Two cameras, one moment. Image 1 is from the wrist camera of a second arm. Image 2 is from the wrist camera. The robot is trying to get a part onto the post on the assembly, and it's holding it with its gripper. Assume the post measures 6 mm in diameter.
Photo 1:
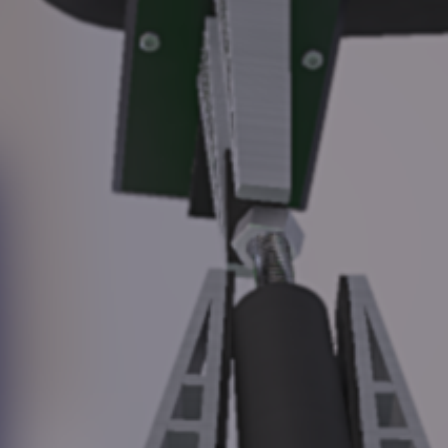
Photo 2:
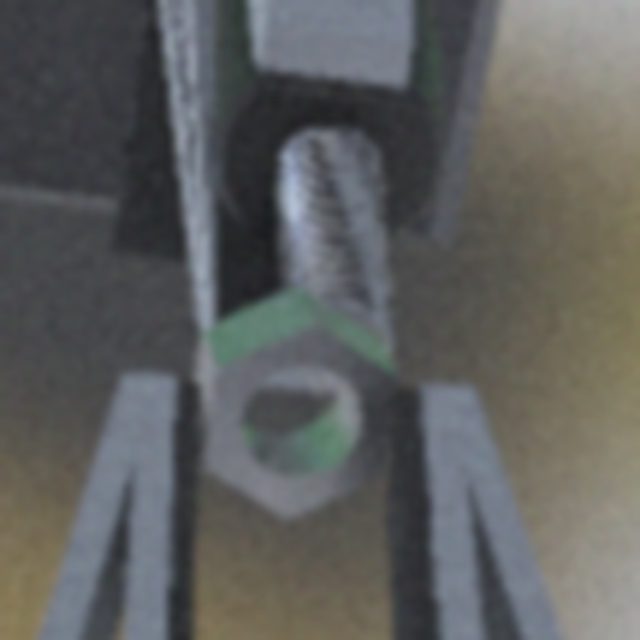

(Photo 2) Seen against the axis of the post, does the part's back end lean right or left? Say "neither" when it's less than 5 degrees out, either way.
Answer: right
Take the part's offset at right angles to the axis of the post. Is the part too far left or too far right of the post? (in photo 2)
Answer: left
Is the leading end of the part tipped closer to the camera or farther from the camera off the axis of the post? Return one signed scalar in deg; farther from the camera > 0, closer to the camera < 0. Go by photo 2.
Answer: +13.2
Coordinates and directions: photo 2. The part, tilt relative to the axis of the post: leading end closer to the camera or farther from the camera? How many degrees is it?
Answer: farther, 13.2 degrees
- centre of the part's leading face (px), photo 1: (265, 250)
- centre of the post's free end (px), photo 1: (270, 246)
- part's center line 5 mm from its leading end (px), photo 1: (271, 230)
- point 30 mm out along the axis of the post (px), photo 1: (259, 148)
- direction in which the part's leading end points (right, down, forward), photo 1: [-0.22, 0.66, -0.72]
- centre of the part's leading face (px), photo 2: (284, 381)
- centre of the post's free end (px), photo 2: (336, 347)
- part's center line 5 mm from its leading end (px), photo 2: (300, 421)
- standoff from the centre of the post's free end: 3 mm
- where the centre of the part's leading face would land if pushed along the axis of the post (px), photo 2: (283, 349)
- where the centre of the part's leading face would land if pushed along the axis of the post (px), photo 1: (266, 260)
